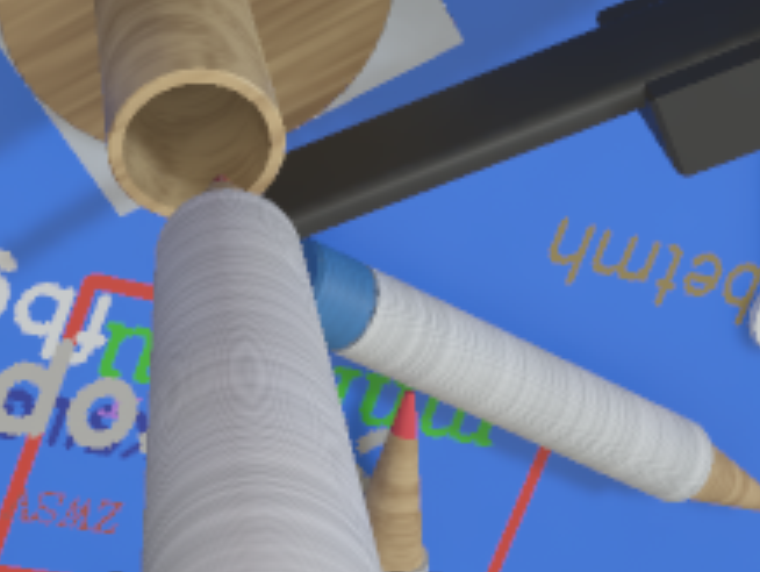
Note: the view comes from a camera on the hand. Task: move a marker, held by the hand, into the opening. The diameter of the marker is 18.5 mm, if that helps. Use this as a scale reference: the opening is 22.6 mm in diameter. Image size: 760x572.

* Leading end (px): [220, 181]
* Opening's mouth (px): [196, 147]
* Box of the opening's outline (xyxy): [122, 83, 270, 210]
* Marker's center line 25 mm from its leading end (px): [225, 232]
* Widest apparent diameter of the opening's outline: 150 px
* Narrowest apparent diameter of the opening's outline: 126 px
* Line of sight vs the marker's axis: 16°
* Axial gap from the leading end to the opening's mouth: 5.9 mm
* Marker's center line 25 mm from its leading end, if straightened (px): [241, 284]
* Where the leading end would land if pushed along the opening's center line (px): [216, 160]
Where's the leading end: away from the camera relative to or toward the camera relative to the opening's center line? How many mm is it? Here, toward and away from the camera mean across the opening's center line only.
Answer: 2.8 mm away
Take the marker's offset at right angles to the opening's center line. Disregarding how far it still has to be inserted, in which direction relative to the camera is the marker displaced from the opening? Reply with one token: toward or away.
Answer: away
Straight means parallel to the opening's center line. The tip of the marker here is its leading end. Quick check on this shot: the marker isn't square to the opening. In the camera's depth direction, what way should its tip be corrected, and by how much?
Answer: Toward the camera, 18°
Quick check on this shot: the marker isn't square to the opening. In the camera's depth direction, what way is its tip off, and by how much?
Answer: Away from the camera, 18°
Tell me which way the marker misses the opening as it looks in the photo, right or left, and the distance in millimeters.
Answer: Right, 2.6 millimeters
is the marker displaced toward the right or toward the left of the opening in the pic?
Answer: toward the right
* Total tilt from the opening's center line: 18°
